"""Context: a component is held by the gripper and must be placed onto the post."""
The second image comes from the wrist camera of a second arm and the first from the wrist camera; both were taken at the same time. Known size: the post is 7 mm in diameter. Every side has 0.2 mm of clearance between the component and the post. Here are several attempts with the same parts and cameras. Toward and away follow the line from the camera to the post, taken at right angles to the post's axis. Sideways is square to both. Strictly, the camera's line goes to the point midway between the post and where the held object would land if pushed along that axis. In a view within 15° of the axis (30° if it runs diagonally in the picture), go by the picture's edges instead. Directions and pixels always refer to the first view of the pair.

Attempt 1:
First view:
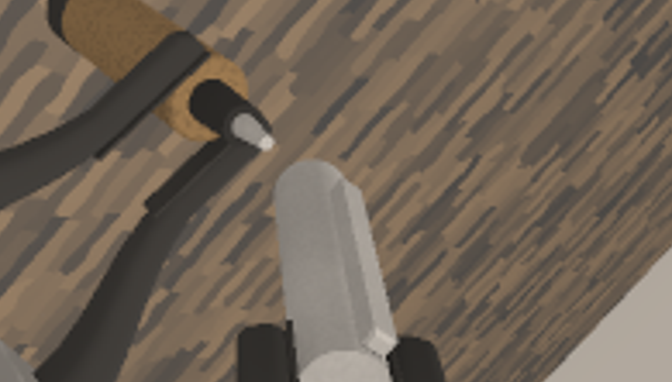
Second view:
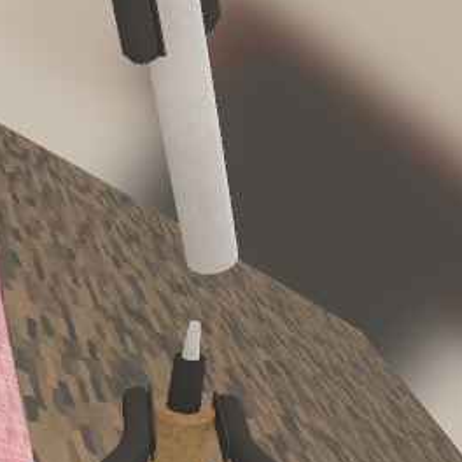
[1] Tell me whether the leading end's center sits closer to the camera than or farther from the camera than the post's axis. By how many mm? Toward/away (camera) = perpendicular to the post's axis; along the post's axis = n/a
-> 1.1 mm farther
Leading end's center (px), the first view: (310, 193)

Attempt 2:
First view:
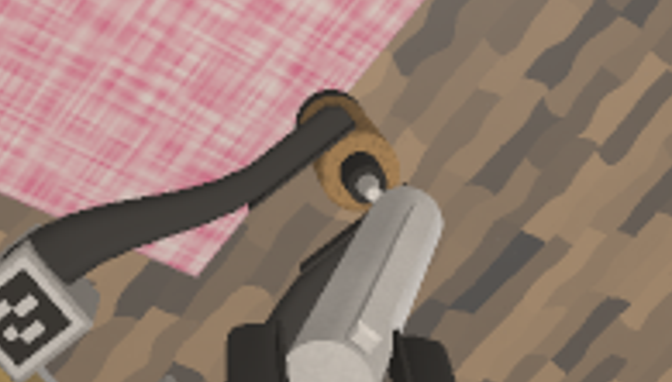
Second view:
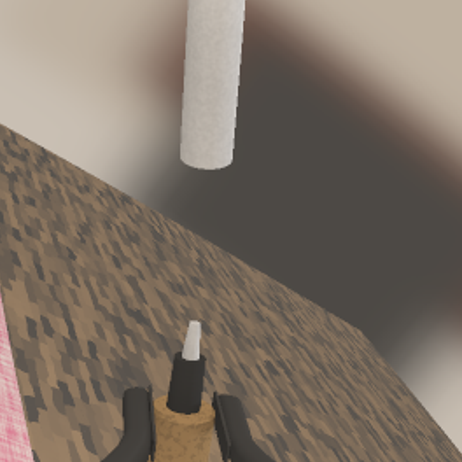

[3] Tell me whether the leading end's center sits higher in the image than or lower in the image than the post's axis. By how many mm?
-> 2.8 mm higher
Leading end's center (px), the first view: (405, 221)

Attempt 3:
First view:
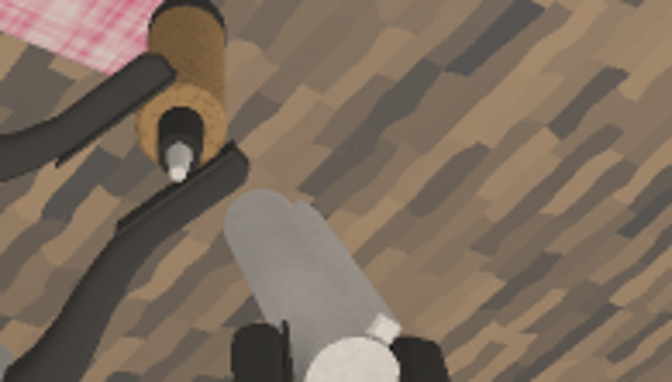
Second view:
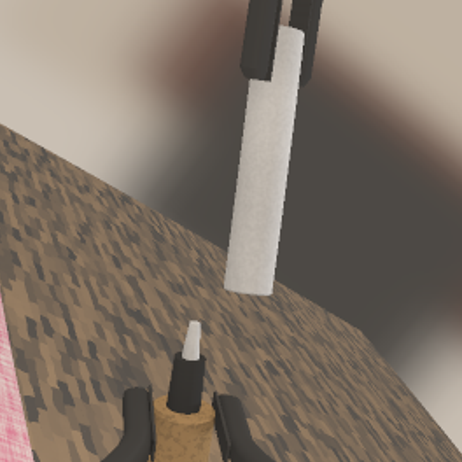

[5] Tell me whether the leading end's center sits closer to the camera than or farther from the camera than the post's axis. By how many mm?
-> 4.9 mm farther
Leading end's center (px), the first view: (260, 224)
